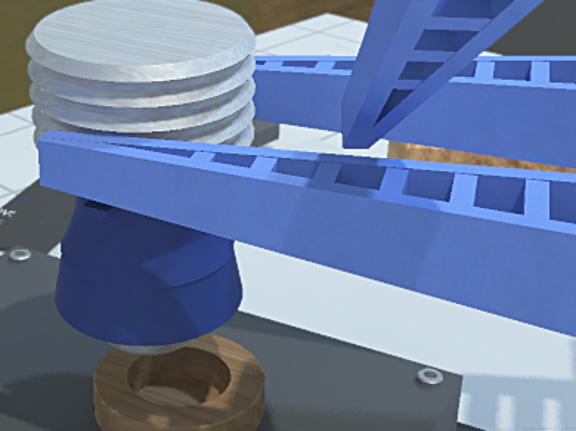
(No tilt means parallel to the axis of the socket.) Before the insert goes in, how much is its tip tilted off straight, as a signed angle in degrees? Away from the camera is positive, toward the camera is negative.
+3°
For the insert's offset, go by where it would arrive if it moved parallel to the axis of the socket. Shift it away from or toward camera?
Toward
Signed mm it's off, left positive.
6 mm
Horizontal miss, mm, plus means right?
-6 mm
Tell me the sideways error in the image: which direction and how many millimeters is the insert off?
Left, 6 mm
